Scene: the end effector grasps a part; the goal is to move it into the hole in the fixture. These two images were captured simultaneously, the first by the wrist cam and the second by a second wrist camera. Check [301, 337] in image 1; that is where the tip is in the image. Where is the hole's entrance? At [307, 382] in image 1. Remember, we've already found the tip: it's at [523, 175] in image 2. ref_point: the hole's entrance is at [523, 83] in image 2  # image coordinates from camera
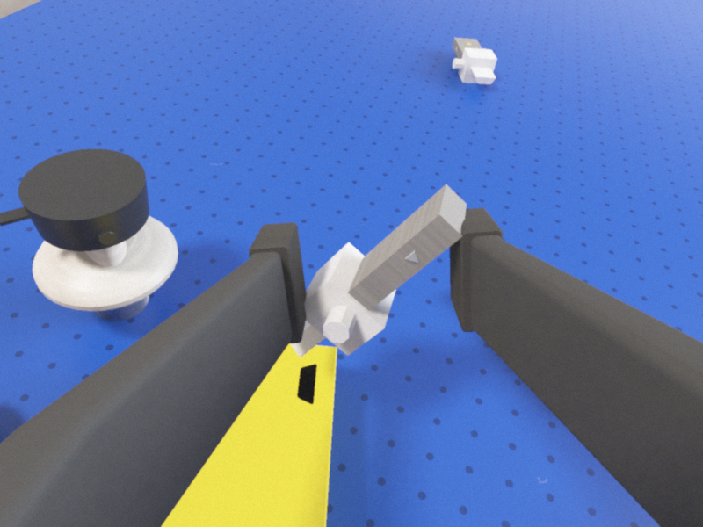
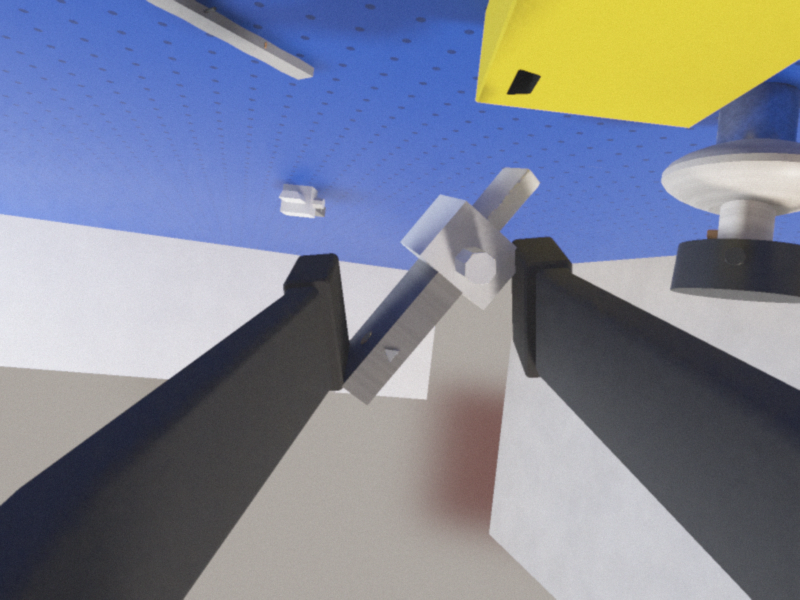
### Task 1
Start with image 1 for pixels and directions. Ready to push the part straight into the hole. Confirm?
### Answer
No. Tilt the part's back end 33° to the left and 3° toward the viewer, pivoting on its tip. Turn it 17° anticlockwise, as seen from its back end. Move the part 2.8 mm to the right and 3.7 mm toward the viewer. Then guide it straight in.
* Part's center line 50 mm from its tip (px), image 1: [415, 240]
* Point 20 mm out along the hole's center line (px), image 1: [310, 347]
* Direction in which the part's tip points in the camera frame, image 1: [-0.64, 0.57, 0.52]
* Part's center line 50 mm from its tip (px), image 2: [385, 338]
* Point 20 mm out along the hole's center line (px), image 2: [513, 170]
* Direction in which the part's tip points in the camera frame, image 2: [0.64, -0.76, -0.04]
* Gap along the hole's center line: 19.9 mm
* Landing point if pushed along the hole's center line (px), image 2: [533, 91]
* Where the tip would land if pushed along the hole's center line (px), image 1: [299, 372]
